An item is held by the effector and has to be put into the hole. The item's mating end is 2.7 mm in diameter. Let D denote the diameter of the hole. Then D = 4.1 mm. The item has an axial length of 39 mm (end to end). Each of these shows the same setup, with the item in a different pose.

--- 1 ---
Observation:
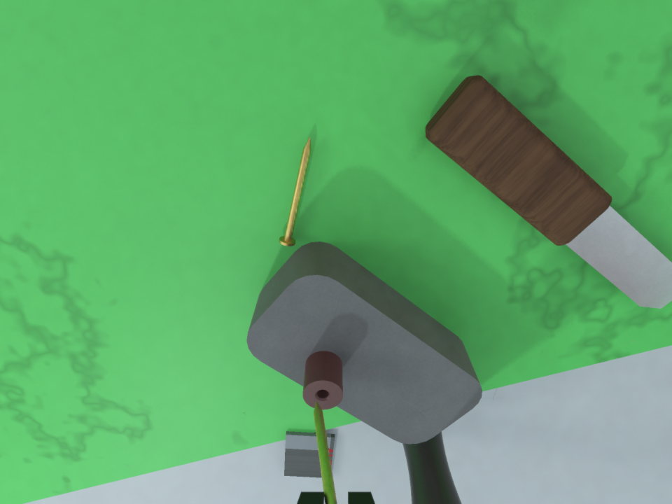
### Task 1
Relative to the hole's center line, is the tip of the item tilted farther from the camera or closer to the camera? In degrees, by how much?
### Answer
2.7° farther
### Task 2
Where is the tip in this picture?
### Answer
(316, 401)
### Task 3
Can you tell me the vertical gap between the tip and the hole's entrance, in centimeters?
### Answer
1.18

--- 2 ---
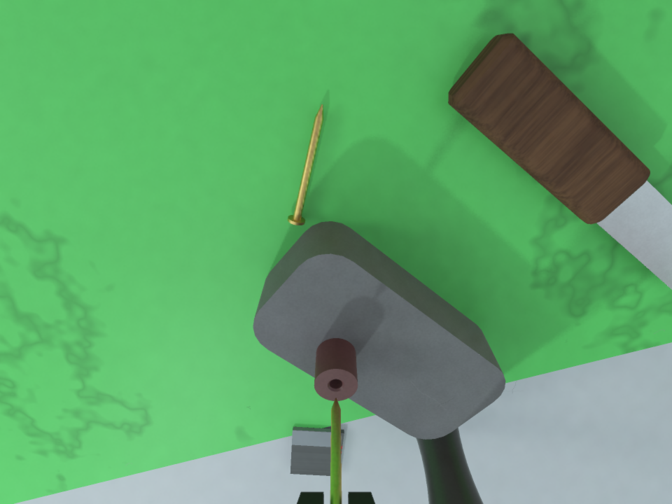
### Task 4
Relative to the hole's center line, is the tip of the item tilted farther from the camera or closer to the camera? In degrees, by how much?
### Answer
0.0°
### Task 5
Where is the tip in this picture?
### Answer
(335, 398)
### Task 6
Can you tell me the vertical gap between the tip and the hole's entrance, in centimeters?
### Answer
0.51

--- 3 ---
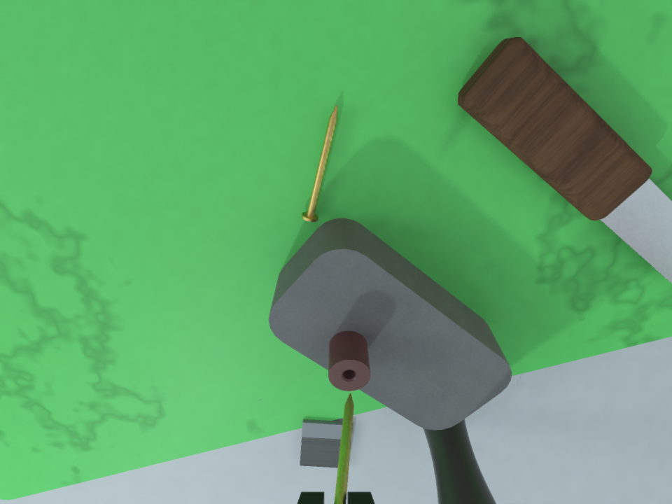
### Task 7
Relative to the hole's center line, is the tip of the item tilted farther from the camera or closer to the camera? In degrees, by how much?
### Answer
4.3° closer
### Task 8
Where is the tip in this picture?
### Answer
(350, 393)
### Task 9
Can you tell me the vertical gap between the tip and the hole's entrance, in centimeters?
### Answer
1.06

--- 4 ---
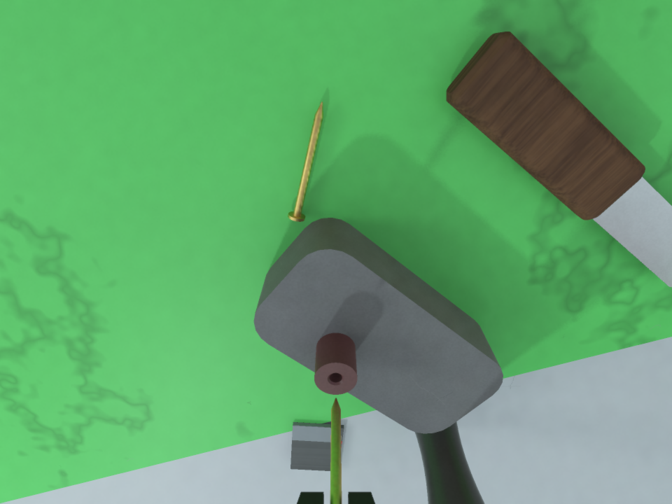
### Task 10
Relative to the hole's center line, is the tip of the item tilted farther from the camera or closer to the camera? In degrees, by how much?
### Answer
0.0°
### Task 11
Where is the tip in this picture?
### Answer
(335, 398)
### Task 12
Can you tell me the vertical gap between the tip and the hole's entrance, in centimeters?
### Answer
0.74

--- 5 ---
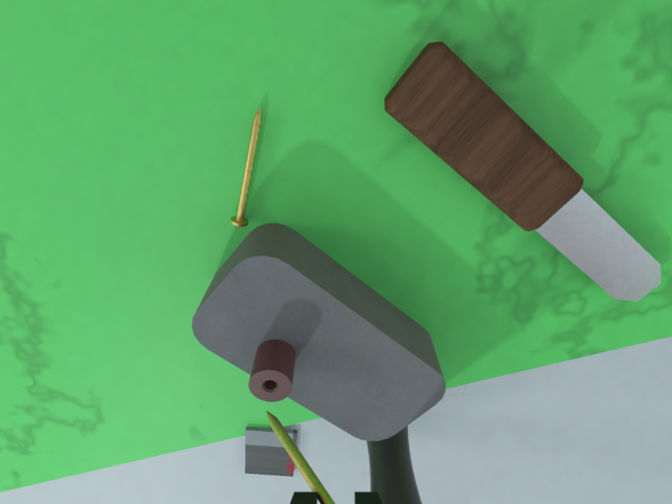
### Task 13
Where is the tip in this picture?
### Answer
(267, 411)
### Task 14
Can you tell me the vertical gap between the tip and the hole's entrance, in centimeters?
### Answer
1.09

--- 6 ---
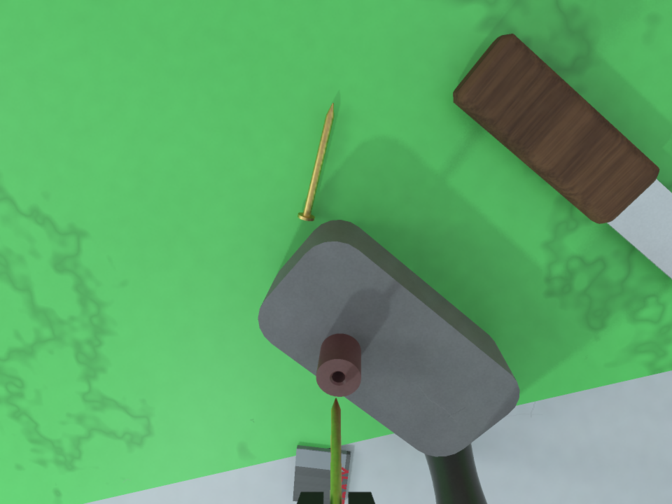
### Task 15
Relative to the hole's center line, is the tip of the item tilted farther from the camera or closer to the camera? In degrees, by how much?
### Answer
7.5° closer
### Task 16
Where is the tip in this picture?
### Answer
(335, 398)
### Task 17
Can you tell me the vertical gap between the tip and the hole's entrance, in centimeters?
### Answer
0.26

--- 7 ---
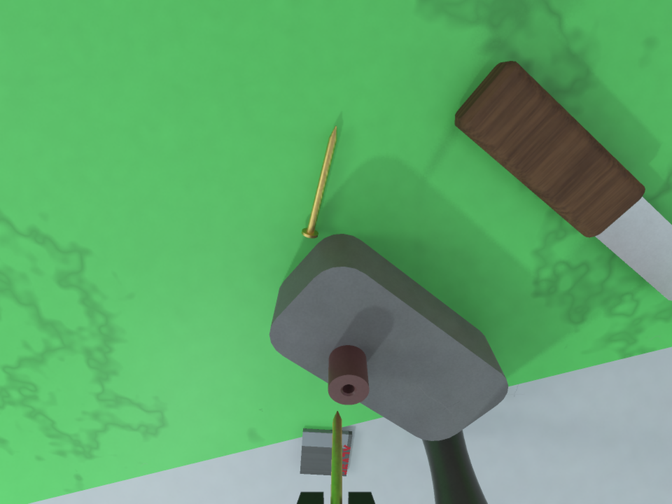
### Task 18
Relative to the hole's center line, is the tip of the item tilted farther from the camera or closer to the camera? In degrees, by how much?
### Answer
10.4° farther
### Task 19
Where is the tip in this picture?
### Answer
(337, 411)
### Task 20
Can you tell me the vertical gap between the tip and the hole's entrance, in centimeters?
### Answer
1.01

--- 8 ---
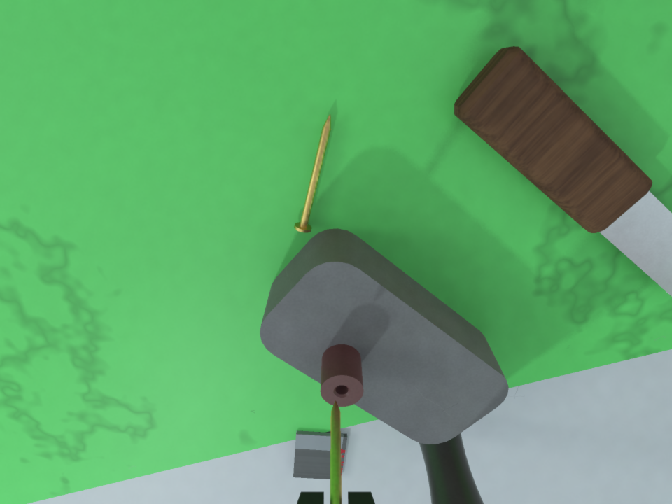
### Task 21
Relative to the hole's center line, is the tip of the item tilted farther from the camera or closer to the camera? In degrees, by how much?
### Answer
2.4° farther
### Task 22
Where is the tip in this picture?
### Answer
(335, 401)
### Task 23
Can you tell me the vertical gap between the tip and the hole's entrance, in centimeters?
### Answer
0.54
